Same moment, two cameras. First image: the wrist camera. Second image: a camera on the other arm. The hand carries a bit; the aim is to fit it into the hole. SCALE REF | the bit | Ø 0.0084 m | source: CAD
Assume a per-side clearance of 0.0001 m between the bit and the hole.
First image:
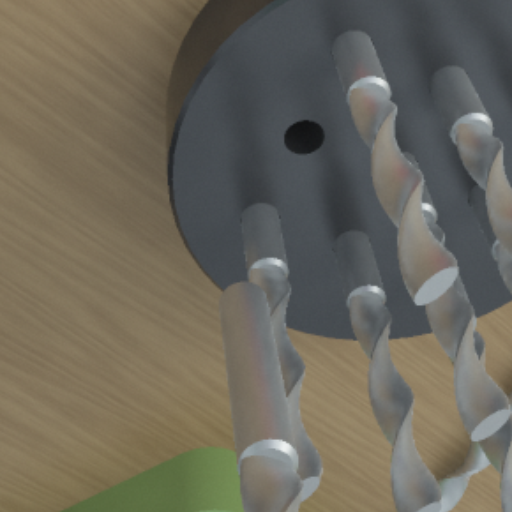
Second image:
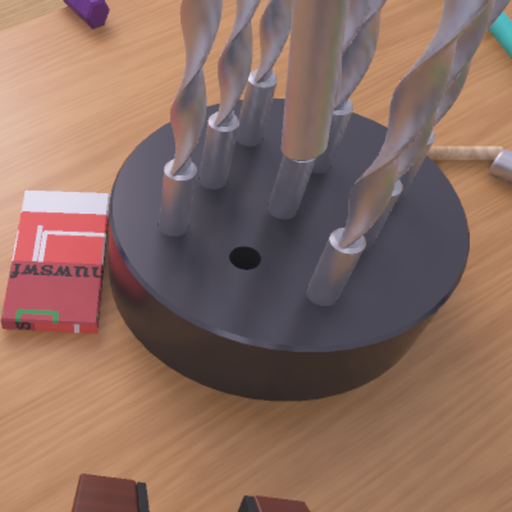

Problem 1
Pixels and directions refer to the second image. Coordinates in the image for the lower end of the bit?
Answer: [303, 149]
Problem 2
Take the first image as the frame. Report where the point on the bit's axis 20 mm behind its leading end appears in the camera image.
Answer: [253, 371]
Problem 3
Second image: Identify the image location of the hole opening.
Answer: [245, 257]
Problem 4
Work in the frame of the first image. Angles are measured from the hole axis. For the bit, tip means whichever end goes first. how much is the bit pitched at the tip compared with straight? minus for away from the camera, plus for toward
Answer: -10.5°
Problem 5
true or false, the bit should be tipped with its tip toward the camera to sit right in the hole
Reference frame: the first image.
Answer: true
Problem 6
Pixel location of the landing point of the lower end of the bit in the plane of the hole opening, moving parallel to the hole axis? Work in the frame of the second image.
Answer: [251, 305]
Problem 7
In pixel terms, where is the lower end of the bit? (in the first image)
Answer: [242, 300]
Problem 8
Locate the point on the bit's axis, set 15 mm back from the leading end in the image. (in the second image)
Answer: [313, 67]
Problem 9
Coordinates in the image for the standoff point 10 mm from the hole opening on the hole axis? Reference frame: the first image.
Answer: [310, 165]
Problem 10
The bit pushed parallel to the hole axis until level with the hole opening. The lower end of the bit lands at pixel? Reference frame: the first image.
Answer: [225, 153]
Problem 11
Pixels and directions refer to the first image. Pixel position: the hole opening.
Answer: [304, 137]
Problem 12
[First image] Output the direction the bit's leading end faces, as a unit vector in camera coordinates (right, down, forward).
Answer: [-0.14, -0.31, 0.94]
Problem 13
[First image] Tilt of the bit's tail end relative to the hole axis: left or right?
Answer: Right
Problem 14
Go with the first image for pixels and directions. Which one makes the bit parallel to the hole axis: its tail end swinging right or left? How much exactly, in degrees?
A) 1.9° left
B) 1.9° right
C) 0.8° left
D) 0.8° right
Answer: A
